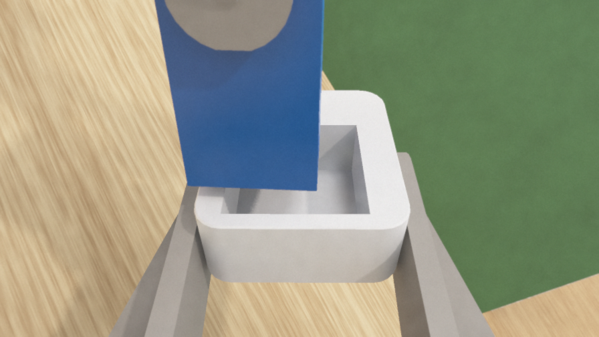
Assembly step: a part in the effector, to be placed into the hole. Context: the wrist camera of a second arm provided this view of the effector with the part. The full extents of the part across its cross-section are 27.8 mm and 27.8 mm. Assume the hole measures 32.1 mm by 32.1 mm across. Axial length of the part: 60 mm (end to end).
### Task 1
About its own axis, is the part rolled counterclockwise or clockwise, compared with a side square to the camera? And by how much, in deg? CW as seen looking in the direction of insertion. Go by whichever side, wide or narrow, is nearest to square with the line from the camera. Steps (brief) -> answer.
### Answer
Across its tip, its midline runs from (206, 153) to (316, 157)
Square to the camera, that would run from (204, 158) to (316, 152)
So it's rolled about 10° clockwise
So: 10° clockwise
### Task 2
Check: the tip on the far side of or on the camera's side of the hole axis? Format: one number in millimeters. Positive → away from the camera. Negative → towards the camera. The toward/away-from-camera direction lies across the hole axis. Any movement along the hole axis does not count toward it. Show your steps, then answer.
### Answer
Tip at (260, 155), hole at (296, 164)
Gap along the axis ≈ 2.1 mm
Pushed straight in, it lands at (261, 162)
Its miss has a component of 4.0 px away from the camera
Scale that way ≈ 2.72 px/mm
Offset = 4.0 / 2.72 = 1.5 mm
So: 1.5
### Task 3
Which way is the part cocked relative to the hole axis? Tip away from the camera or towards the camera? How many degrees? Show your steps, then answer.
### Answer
Tip at (260, 155)
20 mm back along its center line: (256, 76)
If it were straight, that would be at (254, 82)
The difference has a component of 6.7 px away from the camera
At about 2.43 px/mm, that's 6.7 / 2.43 = 2.8 mm
Its tail end leans asin(2.8 / 20) = 8° that way, so its tip points towards the camera
So: 8° towards
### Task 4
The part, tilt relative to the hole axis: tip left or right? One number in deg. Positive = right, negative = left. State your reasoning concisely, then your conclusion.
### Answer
Tip at (260, 155)
20 mm back along its center line: (256, 76)
If it were straight, that would be at (254, 82)
The difference has a component of 1.2 px right
At about 4.74 px/mm, that's 1.2 / 4.74 = 0.3 mm
Its tail end leans asin(0.3 / 20) = 1° that way, so its tip points left
So: -1
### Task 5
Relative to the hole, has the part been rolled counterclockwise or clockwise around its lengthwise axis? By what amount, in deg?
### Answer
3° clockwise
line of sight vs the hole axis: 49°
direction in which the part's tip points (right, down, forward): [0.00, 0.83, 0.56]
